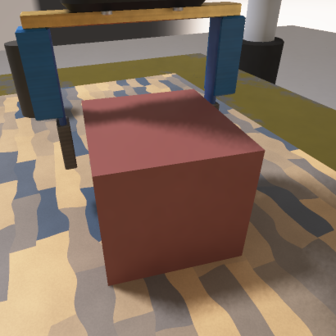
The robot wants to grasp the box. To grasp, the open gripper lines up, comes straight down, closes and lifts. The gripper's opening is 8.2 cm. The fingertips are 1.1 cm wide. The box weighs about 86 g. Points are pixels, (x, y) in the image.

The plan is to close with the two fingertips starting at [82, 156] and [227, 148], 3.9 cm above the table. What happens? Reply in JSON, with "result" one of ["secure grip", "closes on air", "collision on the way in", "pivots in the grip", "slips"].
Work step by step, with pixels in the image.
Way in: clear.
The fingers overlap it by 2.4 cm from their tips.
Width at the pads: 7.0 cm
Once gripped, the pads press on it about 10° from head-on.
Weight: about 86 g
Center of mass: [157, 173], 1.0 cm horizontally from the middle of where it's gripped
The pads can hold that.
Answer: {"result": "secure grip"}
